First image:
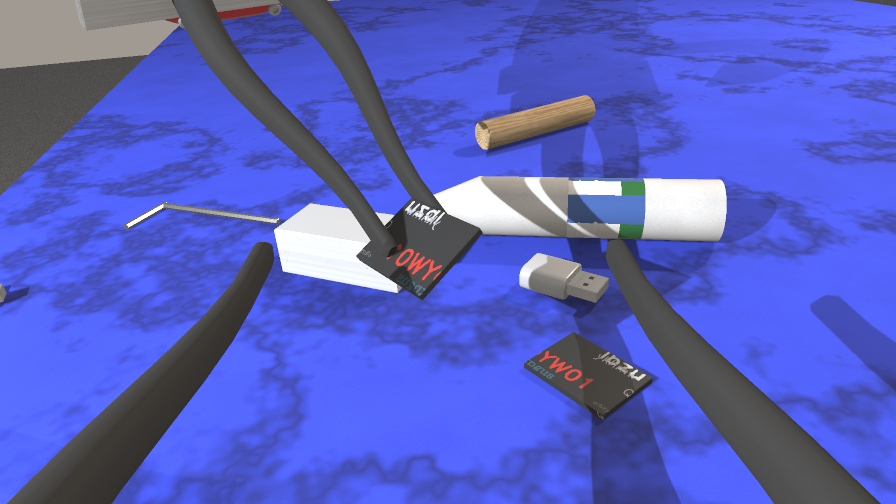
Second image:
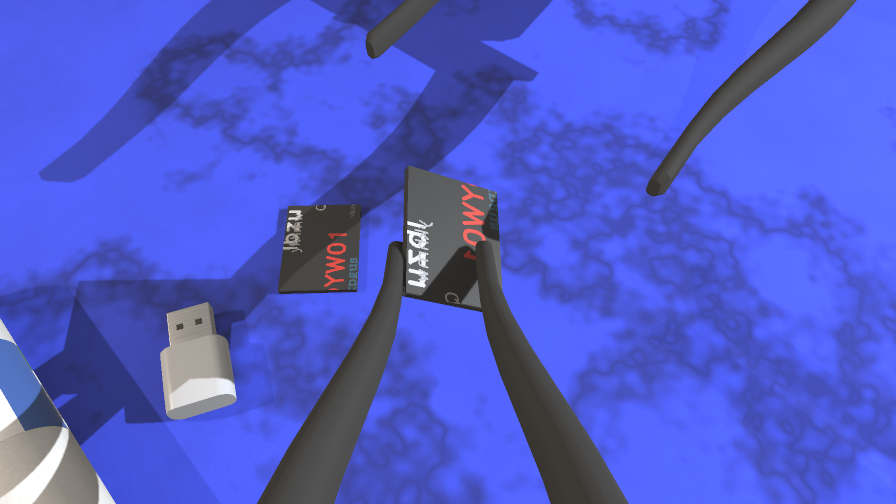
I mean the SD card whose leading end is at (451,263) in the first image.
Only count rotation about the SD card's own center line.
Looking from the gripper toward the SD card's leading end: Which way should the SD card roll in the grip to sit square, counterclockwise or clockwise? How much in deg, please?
28 deg counterclockwise
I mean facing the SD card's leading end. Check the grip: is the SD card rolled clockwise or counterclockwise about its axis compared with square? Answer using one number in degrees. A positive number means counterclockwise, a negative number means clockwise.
+28
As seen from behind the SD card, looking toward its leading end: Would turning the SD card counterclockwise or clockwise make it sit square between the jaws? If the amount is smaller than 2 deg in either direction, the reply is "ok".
counterclockwise
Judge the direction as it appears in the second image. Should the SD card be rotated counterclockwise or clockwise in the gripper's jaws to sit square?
counterclockwise
